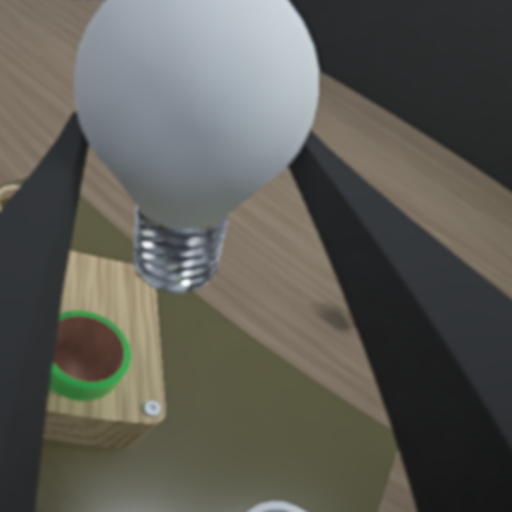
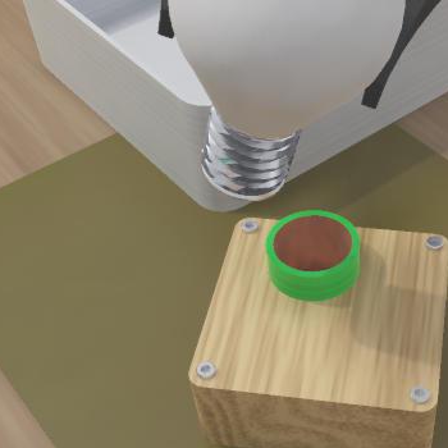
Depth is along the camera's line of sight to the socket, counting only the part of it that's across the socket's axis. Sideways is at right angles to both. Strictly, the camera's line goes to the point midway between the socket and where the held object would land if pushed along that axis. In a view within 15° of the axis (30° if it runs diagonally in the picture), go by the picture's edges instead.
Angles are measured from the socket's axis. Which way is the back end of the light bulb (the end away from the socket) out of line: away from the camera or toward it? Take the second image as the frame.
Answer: Toward it
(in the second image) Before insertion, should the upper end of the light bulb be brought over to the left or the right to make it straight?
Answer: left
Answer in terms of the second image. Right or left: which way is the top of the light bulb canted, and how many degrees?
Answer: Right, 15 degrees
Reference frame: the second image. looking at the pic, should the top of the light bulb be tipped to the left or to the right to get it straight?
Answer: left
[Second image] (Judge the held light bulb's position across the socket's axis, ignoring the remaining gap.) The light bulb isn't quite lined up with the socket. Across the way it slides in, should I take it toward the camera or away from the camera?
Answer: away
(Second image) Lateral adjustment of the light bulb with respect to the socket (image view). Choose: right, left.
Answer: Right
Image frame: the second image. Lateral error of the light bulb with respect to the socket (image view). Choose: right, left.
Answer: Left
